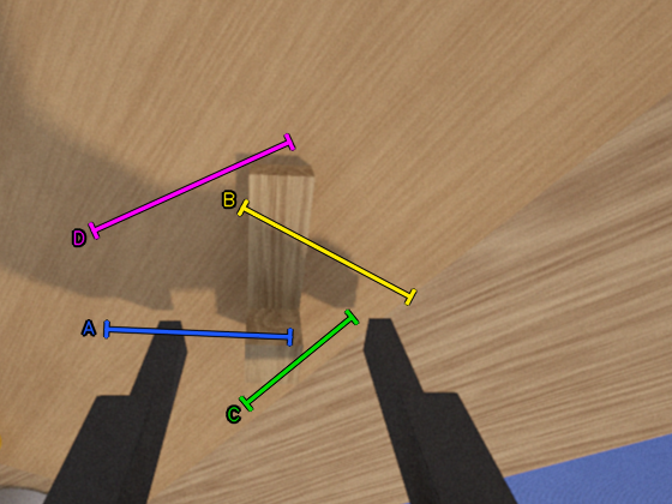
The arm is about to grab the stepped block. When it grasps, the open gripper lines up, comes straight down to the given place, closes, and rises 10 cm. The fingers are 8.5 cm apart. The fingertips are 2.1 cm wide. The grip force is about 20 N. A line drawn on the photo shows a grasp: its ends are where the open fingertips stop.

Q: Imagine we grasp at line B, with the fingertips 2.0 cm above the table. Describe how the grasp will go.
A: The fingers miss it, and close on air.
